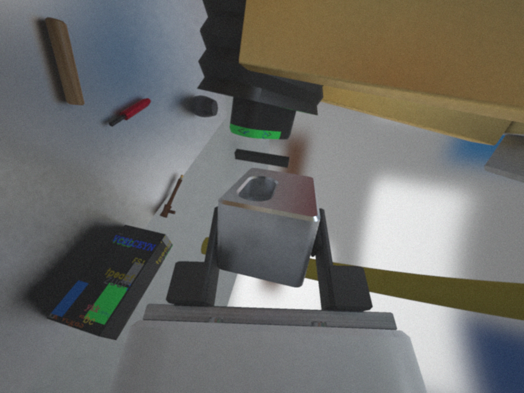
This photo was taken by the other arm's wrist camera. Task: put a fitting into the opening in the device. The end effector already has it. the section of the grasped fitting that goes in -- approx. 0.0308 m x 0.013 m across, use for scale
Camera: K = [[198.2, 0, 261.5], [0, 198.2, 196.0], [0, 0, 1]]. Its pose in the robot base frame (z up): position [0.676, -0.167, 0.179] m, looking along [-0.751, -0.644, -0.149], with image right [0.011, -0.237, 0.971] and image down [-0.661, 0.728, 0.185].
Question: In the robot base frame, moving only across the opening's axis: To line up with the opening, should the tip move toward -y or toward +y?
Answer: -y

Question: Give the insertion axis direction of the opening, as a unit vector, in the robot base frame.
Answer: [-0.90, 0.43, 0.00]

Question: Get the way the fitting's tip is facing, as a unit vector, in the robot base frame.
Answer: [-0.90, 0.43, -0.08]

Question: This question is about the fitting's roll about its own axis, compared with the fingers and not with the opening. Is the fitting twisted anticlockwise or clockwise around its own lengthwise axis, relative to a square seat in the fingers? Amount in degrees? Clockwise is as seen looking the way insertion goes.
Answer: 31.0° clockwise

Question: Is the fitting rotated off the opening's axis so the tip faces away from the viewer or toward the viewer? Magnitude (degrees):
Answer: 1.0° away

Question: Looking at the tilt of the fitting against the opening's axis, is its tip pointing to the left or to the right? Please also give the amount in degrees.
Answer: 5.0° left

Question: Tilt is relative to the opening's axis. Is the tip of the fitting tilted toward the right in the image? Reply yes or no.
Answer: no

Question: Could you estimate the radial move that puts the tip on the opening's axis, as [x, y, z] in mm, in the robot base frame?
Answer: [-1.7, -3.6, 0.6]

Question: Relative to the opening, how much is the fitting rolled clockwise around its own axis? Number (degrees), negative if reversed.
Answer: 31.0
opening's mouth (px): [259, 186]
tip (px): [261, 135]
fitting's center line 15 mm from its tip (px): [269, 95]
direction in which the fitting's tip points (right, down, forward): [-0.19, 0.89, 0.41]
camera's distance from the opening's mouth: 9.5 cm
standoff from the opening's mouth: 24 mm
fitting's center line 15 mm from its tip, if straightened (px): [265, 94]
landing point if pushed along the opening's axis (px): [256, 189]
